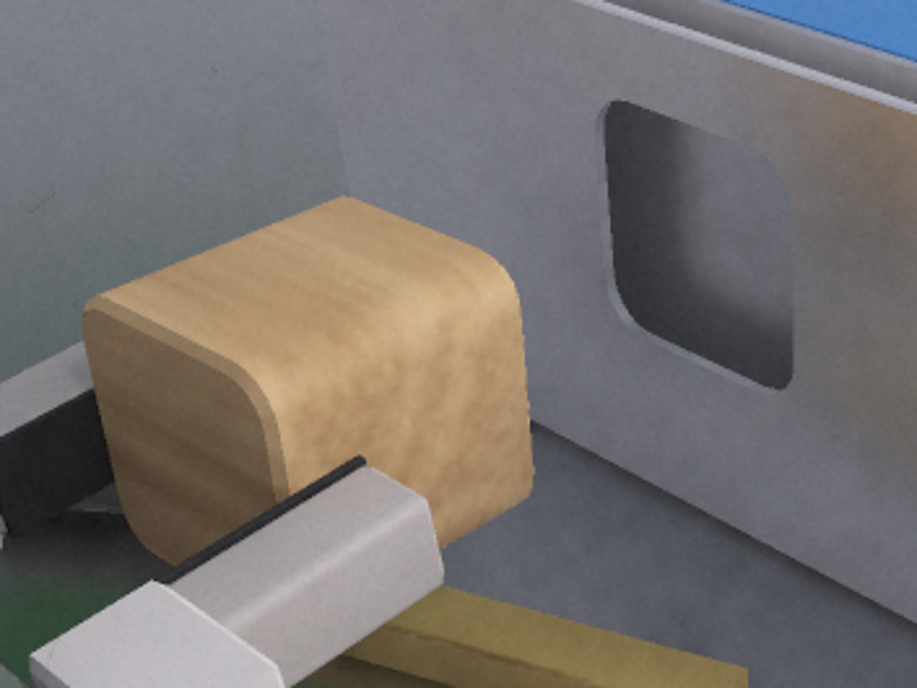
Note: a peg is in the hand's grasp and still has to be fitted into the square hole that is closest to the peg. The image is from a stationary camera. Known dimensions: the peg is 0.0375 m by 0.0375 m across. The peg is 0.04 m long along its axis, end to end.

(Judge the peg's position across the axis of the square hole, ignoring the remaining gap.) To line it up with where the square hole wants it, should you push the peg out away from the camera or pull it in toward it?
Pull in
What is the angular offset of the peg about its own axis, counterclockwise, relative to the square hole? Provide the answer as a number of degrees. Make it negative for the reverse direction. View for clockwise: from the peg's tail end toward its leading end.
0.5
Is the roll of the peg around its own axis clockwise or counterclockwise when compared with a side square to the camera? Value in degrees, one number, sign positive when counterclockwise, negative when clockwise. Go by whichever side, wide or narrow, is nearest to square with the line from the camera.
-34.6
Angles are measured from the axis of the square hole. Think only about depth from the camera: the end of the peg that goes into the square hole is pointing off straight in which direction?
Away from the camera
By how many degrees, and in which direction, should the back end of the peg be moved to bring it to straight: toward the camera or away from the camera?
3.8°, away from the camera
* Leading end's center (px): (434, 347)
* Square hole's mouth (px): (692, 249)
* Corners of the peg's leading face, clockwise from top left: (333, 192), (517, 266), (536, 503), (363, 418)
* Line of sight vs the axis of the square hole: 51.5°
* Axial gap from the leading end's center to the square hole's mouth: 44.7 mm
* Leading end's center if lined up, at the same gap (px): (458, 369)
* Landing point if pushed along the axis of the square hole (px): (669, 230)
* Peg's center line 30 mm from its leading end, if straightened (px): (247, 442)
